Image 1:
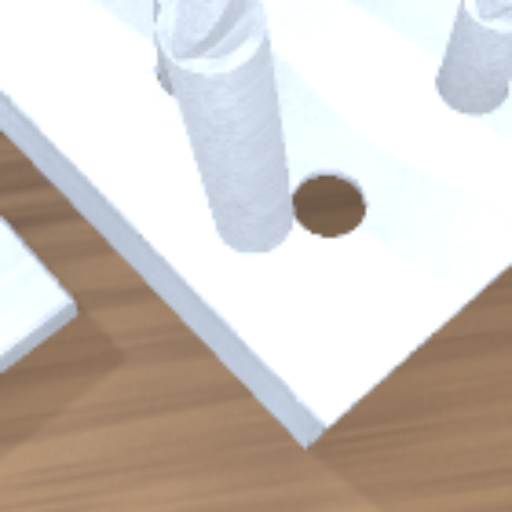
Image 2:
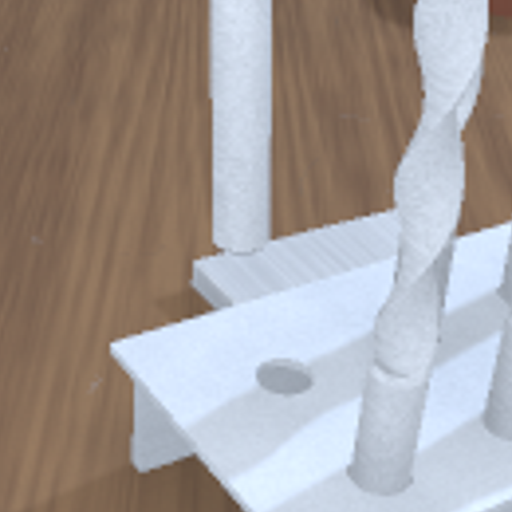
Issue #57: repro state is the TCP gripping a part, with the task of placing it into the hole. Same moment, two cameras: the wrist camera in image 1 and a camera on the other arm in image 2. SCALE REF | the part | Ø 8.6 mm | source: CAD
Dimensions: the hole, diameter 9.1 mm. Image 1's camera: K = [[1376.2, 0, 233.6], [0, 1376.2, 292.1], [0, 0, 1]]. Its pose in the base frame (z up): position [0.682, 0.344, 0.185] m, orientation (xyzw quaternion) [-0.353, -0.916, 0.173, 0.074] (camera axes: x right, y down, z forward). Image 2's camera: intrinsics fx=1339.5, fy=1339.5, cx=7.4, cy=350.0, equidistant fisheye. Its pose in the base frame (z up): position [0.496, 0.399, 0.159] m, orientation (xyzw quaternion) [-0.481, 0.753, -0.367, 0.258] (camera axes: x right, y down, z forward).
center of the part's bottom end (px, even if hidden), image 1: [254, 219]
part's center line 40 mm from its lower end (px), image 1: [215, 41]
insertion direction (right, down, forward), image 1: [-0.01, 0.37, 0.93]
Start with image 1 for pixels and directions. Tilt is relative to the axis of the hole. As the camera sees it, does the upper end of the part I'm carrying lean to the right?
No
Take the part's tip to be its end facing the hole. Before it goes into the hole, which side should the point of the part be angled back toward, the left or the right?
It should be angled back toward the left.
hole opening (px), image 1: [329, 203]
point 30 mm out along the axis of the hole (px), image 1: [352, 74]
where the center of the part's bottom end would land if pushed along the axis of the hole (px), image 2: [234, 330]
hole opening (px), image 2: [284, 376]
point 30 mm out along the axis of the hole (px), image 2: [302, 204]
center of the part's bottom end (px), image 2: [240, 244]
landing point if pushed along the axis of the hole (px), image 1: [250, 276]
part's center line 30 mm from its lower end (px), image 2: [241, 54]
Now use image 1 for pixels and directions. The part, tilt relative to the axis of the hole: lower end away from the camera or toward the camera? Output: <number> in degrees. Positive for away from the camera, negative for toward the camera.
4.9
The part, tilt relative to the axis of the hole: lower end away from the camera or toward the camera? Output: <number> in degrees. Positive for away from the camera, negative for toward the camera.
4.9
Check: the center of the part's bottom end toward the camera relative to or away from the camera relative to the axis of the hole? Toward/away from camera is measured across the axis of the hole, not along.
toward
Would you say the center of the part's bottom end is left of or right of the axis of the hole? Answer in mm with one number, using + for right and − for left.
-8.1
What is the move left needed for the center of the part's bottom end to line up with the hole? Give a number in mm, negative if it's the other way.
-8.1
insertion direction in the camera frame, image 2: [0.04, 0.80, 0.60]
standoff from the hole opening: 16.0 mm
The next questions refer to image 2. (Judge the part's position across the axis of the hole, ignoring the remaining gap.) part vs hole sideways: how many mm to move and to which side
8.5 mm, right
